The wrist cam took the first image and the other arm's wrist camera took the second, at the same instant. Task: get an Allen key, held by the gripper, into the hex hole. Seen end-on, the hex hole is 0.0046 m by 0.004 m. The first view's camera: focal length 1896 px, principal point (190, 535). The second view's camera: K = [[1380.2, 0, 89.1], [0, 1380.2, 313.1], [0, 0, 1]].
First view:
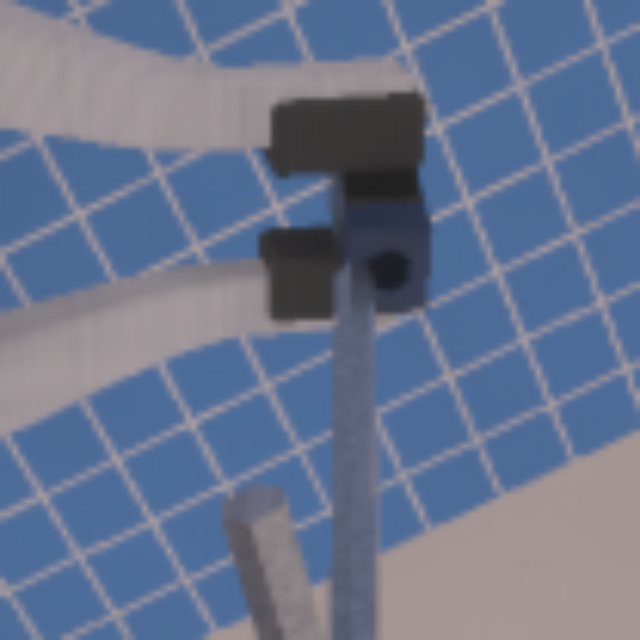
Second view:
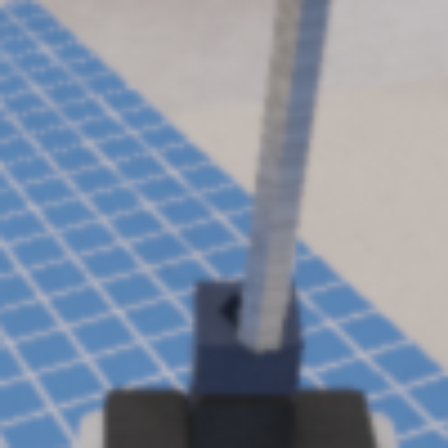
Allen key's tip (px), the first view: (353, 279)
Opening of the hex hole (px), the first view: (388, 270)
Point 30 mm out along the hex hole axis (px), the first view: (424, 444)
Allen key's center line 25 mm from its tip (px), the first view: (354, 424)
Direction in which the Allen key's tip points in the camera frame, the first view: [0.07, -0.57, 0.82]
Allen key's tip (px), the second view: (260, 336)
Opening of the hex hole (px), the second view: (247, 311)
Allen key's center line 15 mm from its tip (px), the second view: (279, 189)
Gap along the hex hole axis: 0.3 mm
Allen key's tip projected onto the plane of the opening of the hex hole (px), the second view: (260, 339)
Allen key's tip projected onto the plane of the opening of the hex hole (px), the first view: (353, 278)
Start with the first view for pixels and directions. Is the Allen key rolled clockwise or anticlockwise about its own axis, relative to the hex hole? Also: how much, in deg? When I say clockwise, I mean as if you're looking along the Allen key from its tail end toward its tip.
Can't tell exactly from this view: probably between 4° anticlockwise and 35° anticlockwise. A closer look or another angle would help.
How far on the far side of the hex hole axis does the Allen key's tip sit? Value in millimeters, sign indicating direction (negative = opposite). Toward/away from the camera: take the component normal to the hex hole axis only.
0.0
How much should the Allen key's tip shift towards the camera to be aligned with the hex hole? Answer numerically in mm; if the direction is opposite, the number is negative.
0.0
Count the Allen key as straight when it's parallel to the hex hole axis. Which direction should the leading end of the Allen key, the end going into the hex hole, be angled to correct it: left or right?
left
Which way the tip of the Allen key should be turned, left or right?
It should be turned to the left.
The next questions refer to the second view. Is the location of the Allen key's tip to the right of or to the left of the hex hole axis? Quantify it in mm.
1.1 mm right
